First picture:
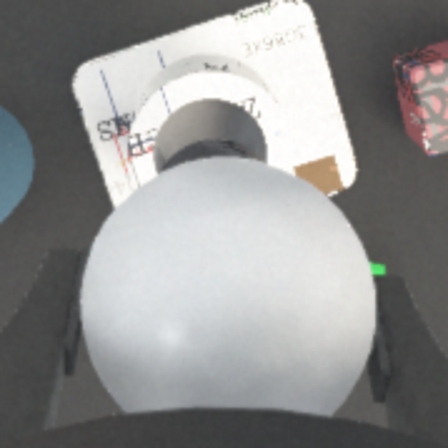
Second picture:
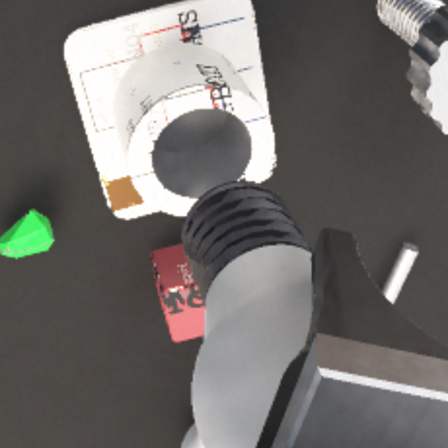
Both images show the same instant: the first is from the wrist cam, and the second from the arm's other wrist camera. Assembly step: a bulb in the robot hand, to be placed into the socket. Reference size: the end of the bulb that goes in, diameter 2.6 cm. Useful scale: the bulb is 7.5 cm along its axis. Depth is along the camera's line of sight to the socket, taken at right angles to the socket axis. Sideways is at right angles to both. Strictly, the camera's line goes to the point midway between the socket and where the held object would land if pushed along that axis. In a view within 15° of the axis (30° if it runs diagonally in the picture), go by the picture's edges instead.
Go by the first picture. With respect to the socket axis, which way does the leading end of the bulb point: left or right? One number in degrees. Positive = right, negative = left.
0

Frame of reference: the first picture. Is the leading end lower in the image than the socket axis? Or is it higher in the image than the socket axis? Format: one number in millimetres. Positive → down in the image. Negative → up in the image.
0.6
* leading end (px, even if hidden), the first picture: (214, 198)
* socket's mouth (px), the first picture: (210, 154)
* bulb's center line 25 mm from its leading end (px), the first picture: (219, 238)
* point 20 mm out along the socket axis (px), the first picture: (212, 177)
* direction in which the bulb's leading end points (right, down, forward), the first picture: [0.05, -0.24, 0.97]
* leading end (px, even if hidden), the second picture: (233, 225)
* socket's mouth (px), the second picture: (202, 154)
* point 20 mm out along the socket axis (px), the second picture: (221, 194)
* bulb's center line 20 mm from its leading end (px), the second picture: (258, 278)
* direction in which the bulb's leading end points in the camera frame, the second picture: [-0.25, -0.58, 0.77]
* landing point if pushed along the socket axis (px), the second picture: (200, 154)
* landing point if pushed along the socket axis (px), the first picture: (210, 157)

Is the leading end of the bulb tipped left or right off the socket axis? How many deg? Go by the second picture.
0°

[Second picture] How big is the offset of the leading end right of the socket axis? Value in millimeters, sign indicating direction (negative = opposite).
-0.5
